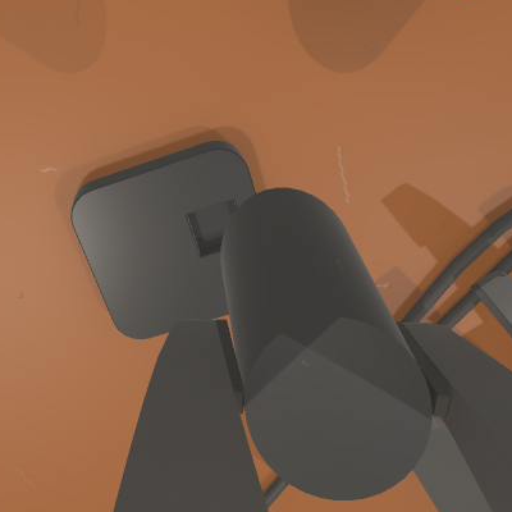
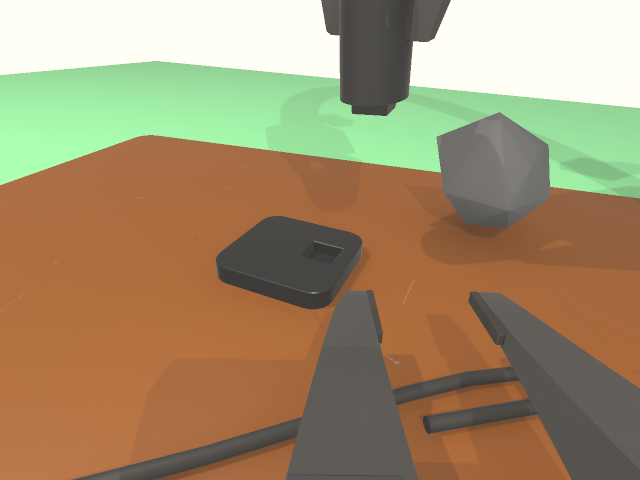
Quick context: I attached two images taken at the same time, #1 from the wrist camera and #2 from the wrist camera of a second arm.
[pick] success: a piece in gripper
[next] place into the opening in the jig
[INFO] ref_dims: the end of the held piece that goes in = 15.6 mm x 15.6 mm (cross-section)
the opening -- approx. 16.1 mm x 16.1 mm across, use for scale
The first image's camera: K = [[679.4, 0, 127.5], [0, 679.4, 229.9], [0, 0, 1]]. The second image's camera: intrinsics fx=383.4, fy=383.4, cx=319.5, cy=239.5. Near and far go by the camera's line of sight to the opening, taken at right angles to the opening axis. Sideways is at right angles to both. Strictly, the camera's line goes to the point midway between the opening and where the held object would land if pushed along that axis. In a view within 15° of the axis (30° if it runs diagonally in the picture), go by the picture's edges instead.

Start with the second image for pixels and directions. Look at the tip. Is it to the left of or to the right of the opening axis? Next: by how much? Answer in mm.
Right, 18.8 mm
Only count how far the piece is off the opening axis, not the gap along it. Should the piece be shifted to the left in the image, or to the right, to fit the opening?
It should be shifted to the left.
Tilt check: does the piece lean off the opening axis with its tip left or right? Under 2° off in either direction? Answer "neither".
Right
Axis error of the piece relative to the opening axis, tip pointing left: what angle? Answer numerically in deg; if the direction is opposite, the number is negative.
-4.2
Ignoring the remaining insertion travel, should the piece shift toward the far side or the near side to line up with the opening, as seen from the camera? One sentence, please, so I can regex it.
It should shift toward the near side.
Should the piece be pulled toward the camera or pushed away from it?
pulled
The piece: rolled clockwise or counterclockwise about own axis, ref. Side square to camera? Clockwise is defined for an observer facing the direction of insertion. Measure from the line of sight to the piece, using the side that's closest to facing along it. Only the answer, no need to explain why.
Clockwise
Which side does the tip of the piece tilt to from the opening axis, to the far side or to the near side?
Far side
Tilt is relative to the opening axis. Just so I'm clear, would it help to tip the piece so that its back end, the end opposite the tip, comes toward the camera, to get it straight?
No
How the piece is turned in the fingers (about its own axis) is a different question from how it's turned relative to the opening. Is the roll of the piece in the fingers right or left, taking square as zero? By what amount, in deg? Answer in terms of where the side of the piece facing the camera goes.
Right, 21.9°
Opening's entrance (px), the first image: [217, 228]
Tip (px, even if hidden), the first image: [284, 253]
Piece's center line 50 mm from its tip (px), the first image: [335, 408]
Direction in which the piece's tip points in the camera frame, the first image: [0.04, -0.47, 0.88]
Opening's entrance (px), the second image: [322, 252]
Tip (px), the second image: [373, 111]
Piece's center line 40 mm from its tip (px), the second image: [377, 4]
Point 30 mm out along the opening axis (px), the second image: [325, 196]
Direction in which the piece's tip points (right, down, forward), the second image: [0.03, 0.85, 0.52]
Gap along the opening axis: 65.9 mm
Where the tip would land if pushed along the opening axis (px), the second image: [360, 240]
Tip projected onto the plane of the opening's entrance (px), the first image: [240, 162]
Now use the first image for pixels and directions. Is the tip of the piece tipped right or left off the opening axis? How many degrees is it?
Right, 3.5°
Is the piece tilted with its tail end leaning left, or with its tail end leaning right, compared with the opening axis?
Left
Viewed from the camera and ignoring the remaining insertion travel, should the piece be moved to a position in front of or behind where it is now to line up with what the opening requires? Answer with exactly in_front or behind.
behind
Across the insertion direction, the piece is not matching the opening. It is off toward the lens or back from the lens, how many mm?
Toward the lens, 18.7 mm.
